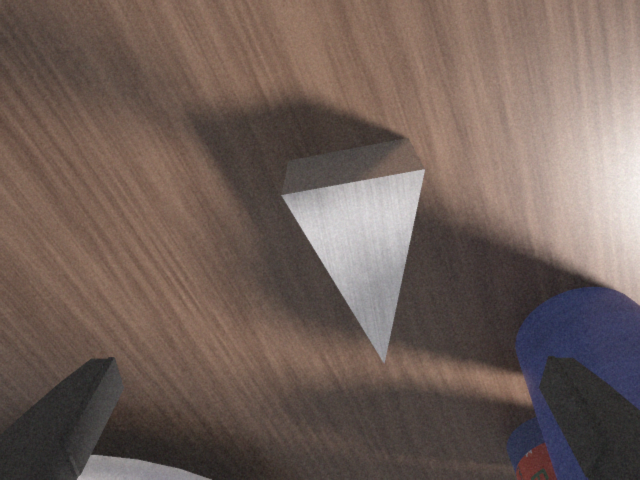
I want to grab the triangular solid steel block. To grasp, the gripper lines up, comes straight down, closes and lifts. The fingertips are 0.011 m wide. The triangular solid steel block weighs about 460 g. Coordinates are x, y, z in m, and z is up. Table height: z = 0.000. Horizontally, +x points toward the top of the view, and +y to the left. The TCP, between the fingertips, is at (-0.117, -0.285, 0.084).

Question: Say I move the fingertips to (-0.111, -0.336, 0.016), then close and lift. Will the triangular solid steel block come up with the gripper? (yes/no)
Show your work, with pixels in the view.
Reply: Open fingertips: (323, 228) and (611, 225)
Their height above the table: 0.016 m
Way in: a finger hits the triangular solid steel block at (319, 257).
Answer: no
